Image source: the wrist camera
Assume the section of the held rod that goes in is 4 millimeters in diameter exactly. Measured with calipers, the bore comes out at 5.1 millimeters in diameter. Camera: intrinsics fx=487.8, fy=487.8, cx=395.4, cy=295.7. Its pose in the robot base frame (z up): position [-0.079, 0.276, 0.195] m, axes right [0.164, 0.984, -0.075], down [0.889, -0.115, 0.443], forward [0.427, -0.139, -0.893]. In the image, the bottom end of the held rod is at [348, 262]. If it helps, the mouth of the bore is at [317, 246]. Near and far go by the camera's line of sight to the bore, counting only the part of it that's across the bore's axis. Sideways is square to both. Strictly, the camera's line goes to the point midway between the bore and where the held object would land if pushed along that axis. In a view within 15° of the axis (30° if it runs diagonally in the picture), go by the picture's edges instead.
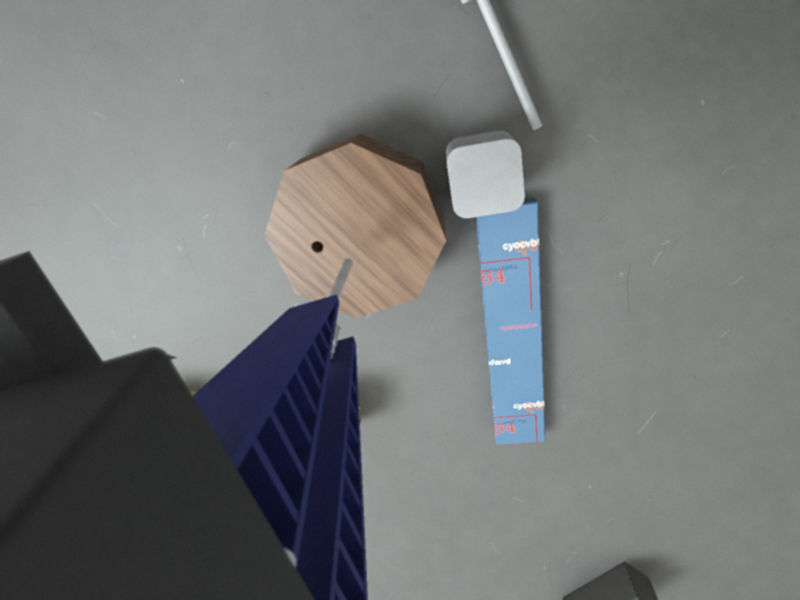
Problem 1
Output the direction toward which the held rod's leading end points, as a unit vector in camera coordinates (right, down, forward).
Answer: [0.07, -0.44, 0.89]

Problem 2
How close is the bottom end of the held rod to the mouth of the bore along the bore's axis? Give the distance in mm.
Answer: 13 mm

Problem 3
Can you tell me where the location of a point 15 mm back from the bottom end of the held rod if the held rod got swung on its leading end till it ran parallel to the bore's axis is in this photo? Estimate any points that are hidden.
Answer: [342, 277]

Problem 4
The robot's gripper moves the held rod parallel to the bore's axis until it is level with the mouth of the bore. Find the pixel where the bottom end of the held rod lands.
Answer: [353, 251]

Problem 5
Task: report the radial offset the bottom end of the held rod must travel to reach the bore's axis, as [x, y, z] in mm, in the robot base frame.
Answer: [-4.0, -15.2, 0.0]

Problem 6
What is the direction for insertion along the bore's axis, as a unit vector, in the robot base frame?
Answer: [0.00, 0.00, -1.00]

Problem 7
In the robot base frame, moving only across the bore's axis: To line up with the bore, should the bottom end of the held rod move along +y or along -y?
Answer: -y

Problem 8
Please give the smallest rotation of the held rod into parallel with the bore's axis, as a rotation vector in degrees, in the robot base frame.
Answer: [0, 0, 0]
